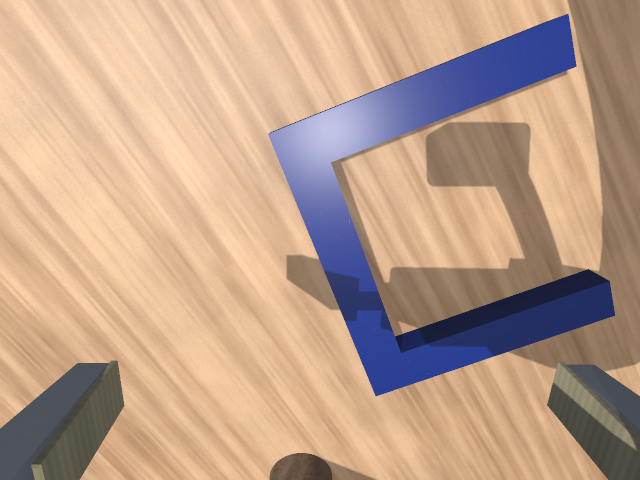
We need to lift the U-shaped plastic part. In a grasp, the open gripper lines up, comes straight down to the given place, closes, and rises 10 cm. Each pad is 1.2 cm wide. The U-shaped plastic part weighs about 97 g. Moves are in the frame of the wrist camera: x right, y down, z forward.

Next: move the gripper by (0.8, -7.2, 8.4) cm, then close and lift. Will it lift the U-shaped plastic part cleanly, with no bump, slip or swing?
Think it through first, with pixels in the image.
Open fingertips: (234, 149) and (459, 155)
Their height above the table: 0.6 cm
Way in: clear.
The fingers overlap it by 0.9 cm from their tips.
Width at the pads: 2.4 cm
Once gripped, the pads press on it about 15° from head-on.
Weight: about 97 g
Center of mass: (421, 239), 6.2 cm horizontally from the middle of where it's gripped
The pads can hold that.
Answer: Yes

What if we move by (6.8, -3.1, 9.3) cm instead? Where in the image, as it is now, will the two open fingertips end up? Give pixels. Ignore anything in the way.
(369, 243) and (579, 247)

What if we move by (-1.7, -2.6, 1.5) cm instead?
(86, 264) and (458, 269)

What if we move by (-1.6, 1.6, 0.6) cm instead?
(67, 439) and (475, 436)
